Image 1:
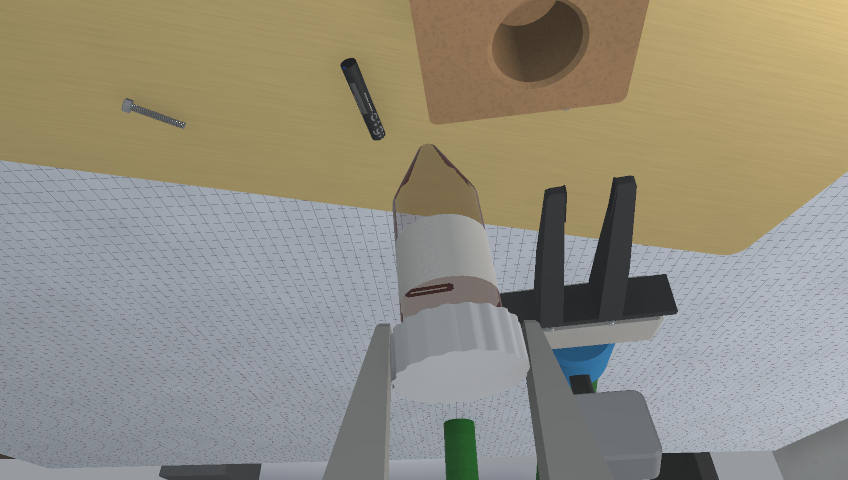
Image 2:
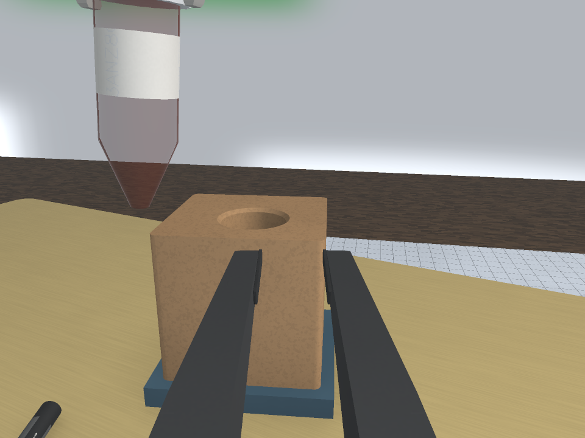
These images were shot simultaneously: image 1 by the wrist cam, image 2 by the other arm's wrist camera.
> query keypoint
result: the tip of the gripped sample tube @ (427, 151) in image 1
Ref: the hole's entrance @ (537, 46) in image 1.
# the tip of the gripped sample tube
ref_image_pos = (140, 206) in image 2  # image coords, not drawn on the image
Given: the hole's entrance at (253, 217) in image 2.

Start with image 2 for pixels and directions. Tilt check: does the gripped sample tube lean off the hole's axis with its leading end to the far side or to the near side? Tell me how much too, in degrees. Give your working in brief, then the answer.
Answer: If it were straight, the gripped sample tube would be seen about 74° from end-on
It's seen about 73° from end-on
Its tail end leans 74 - 73 = 1° to the near side, so its leading end points to the far side
Answer: Far side, 1°
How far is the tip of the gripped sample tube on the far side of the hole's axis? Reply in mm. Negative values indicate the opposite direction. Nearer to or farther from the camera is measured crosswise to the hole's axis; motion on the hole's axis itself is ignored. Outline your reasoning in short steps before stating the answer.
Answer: Image 2: leading end at (140, 206), hole at (253, 217)
Image 1: leading end at (427, 151), hole at (537, 46)
Let g be the gap along the axis, d the offset away from image 2's camera, and s the offset to the right in image 2
s ≈ -42.4 mm
In image 2 it looks 5.1 mm out along the axis: 0.95 g + 0.3 d + 0.04 s = 5.1
In image 1 it looks 18.8 mm out along the axis: 0.56 g - 0.83 d - 0.01 s = 18.8
Solving: g = 11.7 mm, d = -14.3 mm
Answer: -14.3
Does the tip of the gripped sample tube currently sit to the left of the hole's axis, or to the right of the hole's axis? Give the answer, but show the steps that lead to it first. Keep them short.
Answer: Leading end at (140, 206), hole at (253, 217)
Gap along the axis ≈ 11.4 mm
Pushed straight in, it lands at (143, 235)
Its miss has a component of 111.1 px left
Scale that way ≈ 2.62 px/mm
Offset = 111.1 / 2.62 = 42.4 mm
Answer: Left
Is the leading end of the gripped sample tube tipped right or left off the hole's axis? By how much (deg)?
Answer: Left, 5°
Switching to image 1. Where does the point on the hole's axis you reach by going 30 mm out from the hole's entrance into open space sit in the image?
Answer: (555, 112)
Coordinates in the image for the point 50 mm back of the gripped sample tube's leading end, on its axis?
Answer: (446, 277)
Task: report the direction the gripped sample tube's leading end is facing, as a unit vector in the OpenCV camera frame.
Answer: [-0.09, -0.79, 0.60]
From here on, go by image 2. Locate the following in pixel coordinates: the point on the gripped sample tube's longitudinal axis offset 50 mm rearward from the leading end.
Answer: (138, 59)
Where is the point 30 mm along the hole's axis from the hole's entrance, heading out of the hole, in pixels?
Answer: (252, 145)
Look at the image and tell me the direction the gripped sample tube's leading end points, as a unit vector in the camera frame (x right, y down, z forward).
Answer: [-0.09, 0.95, 0.31]
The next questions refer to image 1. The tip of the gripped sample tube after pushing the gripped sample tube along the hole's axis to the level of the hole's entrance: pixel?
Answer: (427, 128)
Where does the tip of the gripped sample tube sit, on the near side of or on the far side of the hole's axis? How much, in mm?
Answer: Far side, 23.7 mm
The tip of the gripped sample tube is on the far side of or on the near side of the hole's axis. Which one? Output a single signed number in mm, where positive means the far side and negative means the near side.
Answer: 23.7
